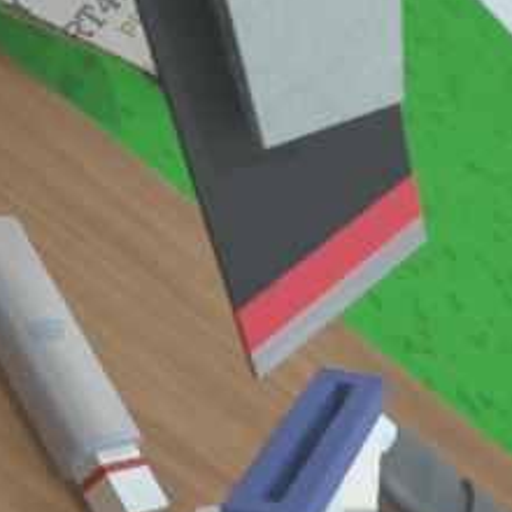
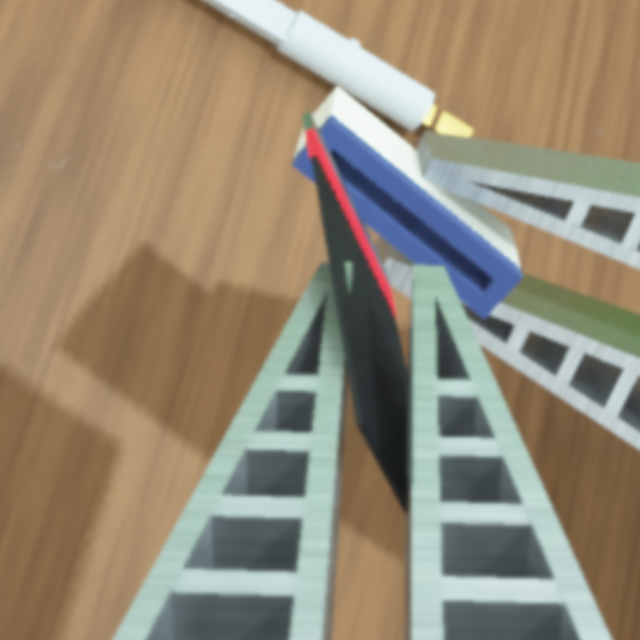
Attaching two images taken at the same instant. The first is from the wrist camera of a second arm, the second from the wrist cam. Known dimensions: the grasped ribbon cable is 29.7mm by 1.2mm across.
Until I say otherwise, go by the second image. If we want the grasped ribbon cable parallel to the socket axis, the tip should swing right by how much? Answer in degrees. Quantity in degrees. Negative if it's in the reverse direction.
10

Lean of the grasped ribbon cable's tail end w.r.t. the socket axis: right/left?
right

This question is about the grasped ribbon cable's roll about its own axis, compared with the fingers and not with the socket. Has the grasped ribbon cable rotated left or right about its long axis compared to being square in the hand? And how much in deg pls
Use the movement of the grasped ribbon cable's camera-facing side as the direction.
left, 22°

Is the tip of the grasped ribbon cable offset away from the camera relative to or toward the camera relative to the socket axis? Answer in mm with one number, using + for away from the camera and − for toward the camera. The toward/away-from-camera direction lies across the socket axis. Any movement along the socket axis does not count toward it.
-6.9

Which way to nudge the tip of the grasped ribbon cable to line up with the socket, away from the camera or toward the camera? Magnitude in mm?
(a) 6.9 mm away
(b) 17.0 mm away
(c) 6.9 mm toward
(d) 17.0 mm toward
a

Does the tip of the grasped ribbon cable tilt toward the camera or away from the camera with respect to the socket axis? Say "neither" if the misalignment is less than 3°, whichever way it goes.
toward

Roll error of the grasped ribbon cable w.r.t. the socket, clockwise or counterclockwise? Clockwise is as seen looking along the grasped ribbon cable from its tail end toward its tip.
clockwise

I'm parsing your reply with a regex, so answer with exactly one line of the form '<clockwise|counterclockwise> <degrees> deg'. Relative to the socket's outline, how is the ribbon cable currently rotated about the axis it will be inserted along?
clockwise 29 deg

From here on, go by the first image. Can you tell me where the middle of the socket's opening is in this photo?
[310, 435]

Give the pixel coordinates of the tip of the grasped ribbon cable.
[342, 305]

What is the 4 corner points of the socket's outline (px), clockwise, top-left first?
[336, 380], [355, 383], [279, 501], [257, 497]

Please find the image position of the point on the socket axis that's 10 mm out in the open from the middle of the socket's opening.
[313, 357]

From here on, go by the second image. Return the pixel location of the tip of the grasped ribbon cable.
[346, 196]

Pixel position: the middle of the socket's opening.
[408, 222]

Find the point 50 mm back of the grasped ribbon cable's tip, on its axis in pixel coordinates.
[399, 464]

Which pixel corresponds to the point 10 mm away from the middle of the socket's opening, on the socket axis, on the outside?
[409, 244]

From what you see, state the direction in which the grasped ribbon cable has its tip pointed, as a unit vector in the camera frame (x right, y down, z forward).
[-0.17, -0.56, 0.81]

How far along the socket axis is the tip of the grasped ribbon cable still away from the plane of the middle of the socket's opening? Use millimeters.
11.9 mm

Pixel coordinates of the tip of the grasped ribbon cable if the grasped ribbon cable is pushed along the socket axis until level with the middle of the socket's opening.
[349, 173]

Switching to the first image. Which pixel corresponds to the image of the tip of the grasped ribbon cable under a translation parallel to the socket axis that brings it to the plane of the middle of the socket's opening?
[338, 395]

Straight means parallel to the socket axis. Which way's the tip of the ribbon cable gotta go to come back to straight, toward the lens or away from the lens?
Toward

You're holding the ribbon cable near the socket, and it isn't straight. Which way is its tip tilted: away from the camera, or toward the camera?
away
